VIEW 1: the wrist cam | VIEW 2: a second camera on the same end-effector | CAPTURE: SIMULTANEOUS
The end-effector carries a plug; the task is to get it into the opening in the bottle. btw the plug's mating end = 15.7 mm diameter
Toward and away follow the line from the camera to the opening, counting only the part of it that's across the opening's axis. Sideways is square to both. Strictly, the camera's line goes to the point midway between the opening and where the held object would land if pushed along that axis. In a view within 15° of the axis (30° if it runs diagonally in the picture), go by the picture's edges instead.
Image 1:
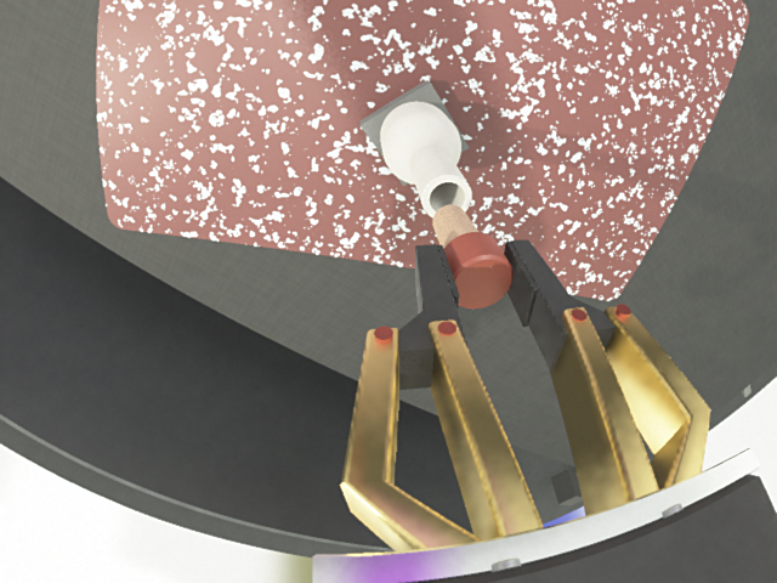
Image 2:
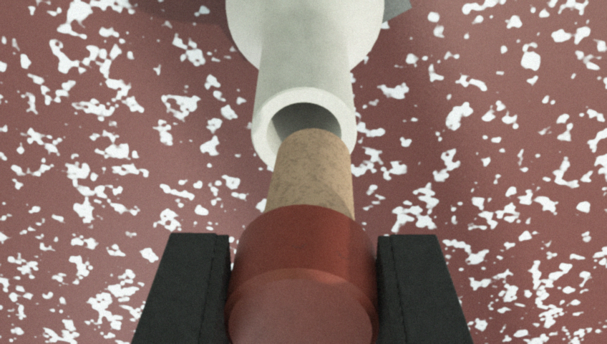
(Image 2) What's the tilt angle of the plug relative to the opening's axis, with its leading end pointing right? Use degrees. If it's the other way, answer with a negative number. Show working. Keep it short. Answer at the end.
Leading end at (313, 160)
30 mm back along its center line: (305, 267)
If it were straight, that would be at (315, 267)
The difference has a component of 10.0 px left
At about 6.45 px/mm, that's 10.0 / 6.45 = 1.6 mm
Its back end leans asin(1.6 / 30) = 3° that way, so its leading end points right
Answer: 3
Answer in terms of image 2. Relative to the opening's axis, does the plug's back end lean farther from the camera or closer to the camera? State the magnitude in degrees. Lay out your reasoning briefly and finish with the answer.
If it were straight, the plug would be seen about 34° from end-on
It's seen about 34° from end-on
Its back end leans 34 - 34 = 0°
Answer: 0°
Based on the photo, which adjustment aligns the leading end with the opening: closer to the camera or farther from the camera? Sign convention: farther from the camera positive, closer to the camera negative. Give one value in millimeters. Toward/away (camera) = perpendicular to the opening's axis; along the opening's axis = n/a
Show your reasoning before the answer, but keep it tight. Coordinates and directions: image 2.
Image 2: leading end at (313, 160), opening at (303, 135)
Image 1: leading end at (449, 220), opening at (447, 198)
Let g be the gap along the axis, d the offset away from image 2's camera, and s the offset to the right in image 2
s ≈ 1.9 mm
In image 2 it looks 4.7 mm out along the axis: 0.52 g + 0.85 d - 0.01 s = 4.7
In image 1 it looks 8.4 mm out along the axis: 0.47 g - 0.8 d - 0.37 s = 8.4
Solving: g = 14.1 mm, d = -3.1 mm
Answer: 3.1
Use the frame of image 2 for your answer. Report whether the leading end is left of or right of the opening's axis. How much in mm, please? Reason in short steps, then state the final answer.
Leading end at (313, 160), opening at (303, 135)
Gap along the axis ≈ 14.0 mm
Pushed straight in, it lands at (313, 123)
Its miss has a component of 9.1 px right
Scale that way ≈ 4.75 px/mm
Offset = 9.1 / 4.75 = 1.9 mm
Answer: 1.9 mm right
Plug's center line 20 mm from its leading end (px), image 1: (463, 246)
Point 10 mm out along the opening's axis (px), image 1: (452, 209)
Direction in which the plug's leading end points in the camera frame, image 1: [-0.12, -0.63, 0.77]
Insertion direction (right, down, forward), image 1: [-0.07, -0.63, 0.77]
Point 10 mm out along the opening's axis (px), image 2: (303, 161)
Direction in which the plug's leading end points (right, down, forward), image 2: [0.06, -0.57, 0.82]
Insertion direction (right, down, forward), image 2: [0.00, -0.57, 0.82]
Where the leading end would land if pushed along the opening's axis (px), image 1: (442, 205)
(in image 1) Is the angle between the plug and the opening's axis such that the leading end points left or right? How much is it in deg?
3° left
